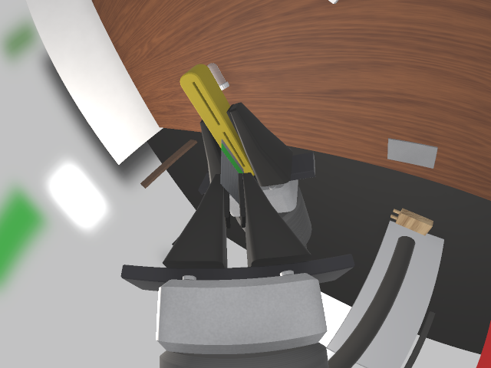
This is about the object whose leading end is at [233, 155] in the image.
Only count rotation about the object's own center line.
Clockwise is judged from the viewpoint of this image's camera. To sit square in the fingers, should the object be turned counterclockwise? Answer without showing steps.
No
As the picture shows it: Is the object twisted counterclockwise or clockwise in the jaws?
Counterclockwise
